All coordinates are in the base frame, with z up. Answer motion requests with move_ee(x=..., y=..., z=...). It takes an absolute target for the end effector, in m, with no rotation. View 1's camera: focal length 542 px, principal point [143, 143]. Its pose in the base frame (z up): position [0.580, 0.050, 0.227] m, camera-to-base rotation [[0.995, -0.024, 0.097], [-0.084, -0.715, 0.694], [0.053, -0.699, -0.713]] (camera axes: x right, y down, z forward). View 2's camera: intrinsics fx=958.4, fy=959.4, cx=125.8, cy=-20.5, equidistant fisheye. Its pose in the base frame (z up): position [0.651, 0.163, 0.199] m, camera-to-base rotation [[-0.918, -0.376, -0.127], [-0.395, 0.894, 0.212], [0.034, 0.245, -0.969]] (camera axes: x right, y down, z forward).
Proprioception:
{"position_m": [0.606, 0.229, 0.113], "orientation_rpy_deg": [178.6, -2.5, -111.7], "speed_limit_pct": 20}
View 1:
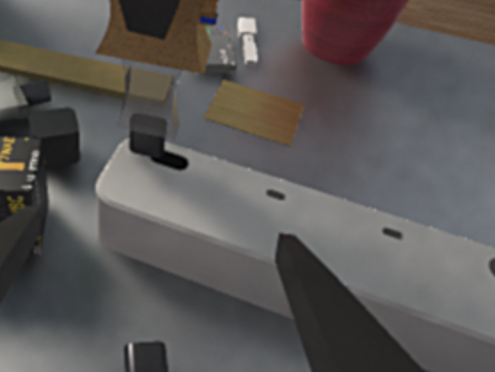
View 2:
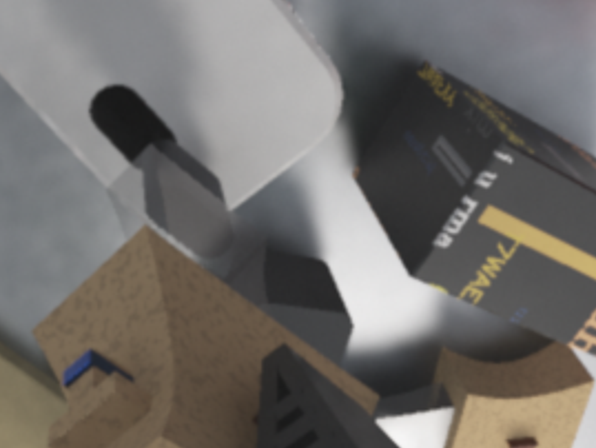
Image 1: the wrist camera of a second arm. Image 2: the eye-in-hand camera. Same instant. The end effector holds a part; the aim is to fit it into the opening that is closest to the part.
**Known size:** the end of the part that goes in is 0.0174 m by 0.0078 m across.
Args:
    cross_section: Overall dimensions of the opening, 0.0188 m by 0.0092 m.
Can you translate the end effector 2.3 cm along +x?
move_ee(x=0.629, y=0.229, z=0.113)
